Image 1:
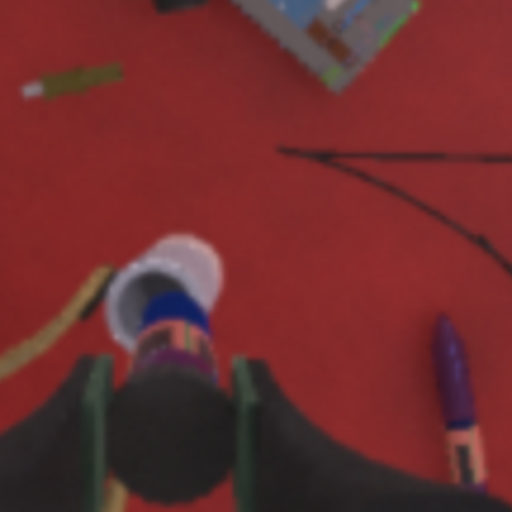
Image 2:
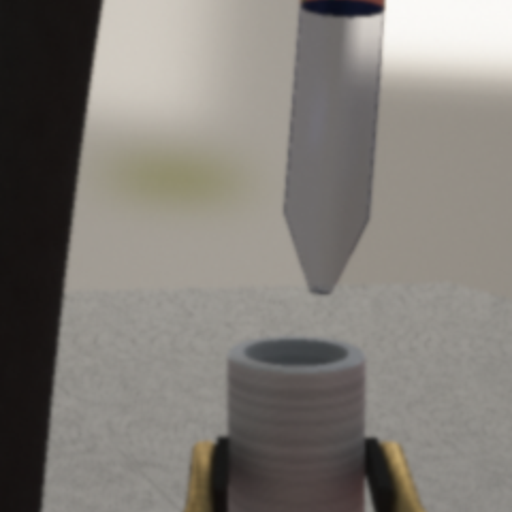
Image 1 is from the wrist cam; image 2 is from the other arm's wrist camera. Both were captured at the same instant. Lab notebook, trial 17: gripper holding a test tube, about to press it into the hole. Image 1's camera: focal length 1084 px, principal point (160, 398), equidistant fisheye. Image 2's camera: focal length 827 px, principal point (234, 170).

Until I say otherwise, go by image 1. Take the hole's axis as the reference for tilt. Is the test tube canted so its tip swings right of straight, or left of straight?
Left

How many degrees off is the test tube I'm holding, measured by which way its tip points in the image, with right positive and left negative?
-6°

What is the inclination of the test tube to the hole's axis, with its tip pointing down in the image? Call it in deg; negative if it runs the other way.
0

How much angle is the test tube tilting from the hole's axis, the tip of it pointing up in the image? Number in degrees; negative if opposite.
0

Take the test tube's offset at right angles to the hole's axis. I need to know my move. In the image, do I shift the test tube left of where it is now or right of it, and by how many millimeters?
Left of it, 6 mm

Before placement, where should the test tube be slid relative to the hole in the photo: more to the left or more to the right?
It should be slid more to the left.

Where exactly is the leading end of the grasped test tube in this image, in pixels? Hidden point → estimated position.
(175, 316)

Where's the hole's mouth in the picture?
(154, 309)

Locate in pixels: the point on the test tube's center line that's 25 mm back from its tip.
(174, 336)

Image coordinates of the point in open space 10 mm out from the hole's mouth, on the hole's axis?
(149, 316)

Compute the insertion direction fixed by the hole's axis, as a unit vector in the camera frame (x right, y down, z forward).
[0.12, -0.23, 0.97]

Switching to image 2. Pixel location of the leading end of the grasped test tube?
(320, 292)

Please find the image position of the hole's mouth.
(295, 351)

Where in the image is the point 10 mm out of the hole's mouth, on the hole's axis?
(295, 295)

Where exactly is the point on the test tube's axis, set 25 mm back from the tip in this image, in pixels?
(331, 154)

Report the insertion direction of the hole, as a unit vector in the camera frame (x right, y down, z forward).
[0.00, 1.00, 0.04]

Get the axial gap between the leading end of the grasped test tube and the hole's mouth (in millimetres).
10

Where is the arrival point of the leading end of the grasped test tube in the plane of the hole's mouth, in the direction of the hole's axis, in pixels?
(320, 346)

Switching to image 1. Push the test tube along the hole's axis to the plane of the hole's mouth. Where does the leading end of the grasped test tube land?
(179, 310)

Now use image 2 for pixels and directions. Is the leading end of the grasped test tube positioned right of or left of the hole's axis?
Right

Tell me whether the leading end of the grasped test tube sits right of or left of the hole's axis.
Right
